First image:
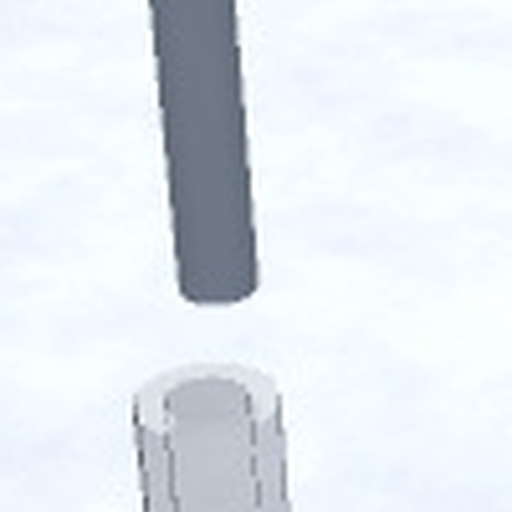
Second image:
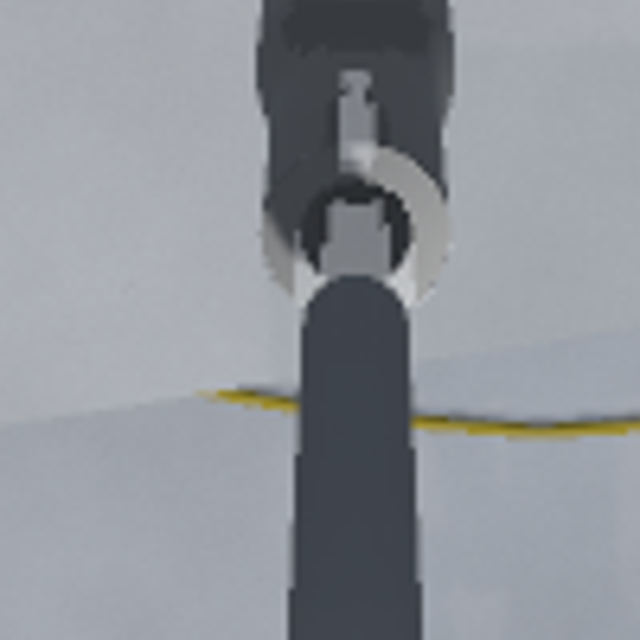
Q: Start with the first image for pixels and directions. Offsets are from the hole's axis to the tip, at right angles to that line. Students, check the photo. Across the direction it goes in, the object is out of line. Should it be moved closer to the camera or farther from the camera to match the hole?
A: Closer
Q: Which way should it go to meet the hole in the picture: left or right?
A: Left
